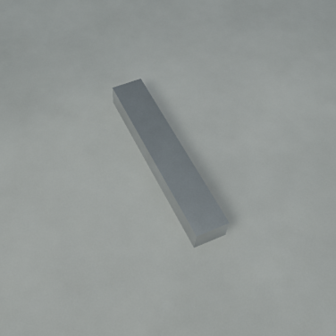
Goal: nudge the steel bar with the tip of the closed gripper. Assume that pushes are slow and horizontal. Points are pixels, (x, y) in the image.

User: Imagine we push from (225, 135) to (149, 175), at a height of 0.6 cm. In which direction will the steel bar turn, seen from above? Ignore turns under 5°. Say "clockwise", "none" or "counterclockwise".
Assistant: clockwise
